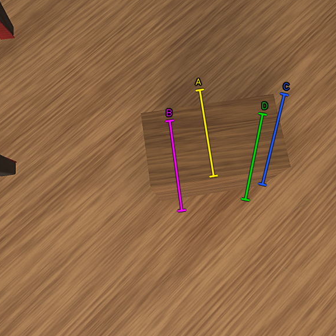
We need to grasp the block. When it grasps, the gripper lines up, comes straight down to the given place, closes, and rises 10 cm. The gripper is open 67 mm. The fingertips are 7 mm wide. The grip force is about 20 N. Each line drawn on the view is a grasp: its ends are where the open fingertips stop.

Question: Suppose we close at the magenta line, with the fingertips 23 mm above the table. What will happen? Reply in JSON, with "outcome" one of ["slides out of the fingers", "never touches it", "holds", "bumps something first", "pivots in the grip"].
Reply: {"outcome": "holds"}
